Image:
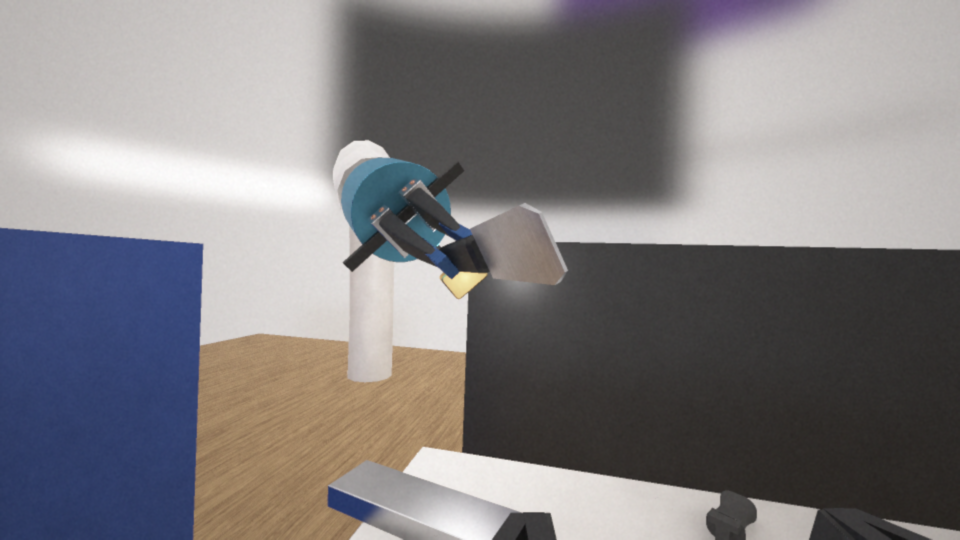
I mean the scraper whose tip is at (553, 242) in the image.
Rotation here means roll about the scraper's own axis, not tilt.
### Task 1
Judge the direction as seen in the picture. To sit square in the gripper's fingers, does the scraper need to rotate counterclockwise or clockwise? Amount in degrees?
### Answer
counterclockwise, 17°

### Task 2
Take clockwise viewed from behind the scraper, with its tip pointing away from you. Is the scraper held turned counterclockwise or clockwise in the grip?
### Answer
counterclockwise

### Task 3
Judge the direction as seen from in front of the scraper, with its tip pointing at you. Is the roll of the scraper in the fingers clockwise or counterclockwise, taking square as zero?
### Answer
clockwise

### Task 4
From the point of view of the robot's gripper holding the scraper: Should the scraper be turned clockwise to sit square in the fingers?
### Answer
yes
